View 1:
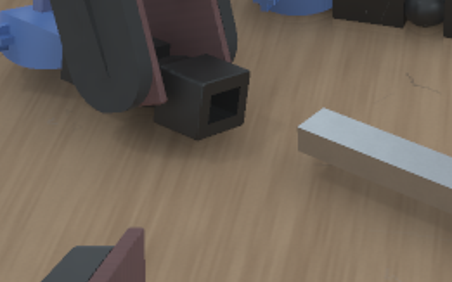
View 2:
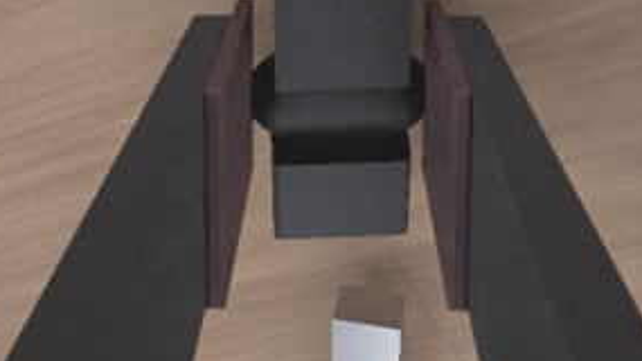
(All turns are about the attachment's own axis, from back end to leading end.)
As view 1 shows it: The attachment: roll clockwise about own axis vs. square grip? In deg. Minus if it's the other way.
4
